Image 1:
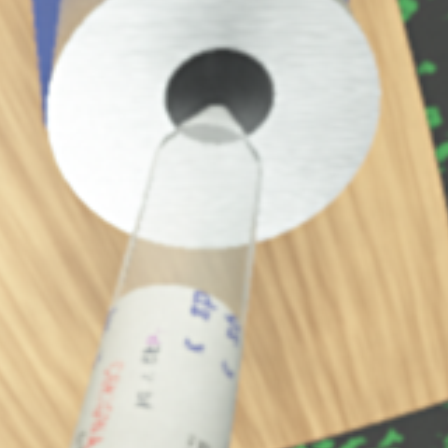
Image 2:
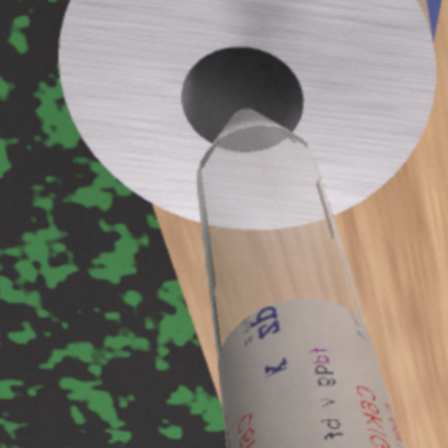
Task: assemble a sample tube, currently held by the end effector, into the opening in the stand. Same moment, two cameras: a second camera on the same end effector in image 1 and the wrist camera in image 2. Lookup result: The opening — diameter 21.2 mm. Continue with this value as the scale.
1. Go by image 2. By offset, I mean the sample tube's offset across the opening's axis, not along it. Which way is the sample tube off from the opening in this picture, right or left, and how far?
Right, 1.1 mm
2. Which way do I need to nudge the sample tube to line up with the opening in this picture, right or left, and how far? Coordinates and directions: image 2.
Left, 1.1 mm
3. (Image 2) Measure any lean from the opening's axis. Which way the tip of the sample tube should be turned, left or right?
It should be turned to the right.
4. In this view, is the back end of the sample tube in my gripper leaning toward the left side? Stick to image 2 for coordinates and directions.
No
